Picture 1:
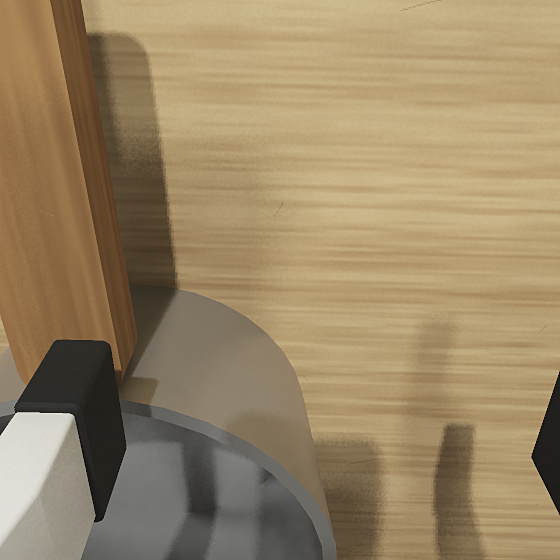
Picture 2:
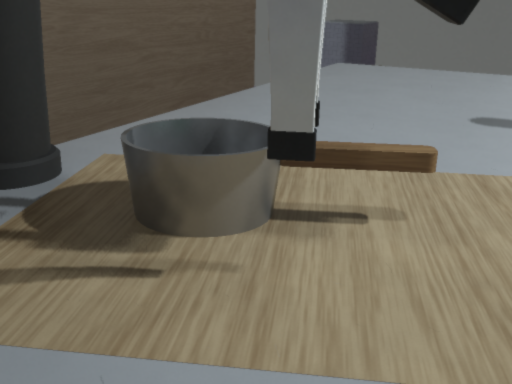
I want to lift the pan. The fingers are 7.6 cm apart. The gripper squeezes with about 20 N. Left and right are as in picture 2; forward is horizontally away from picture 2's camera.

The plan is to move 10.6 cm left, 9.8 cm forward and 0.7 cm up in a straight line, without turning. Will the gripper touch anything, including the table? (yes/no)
no
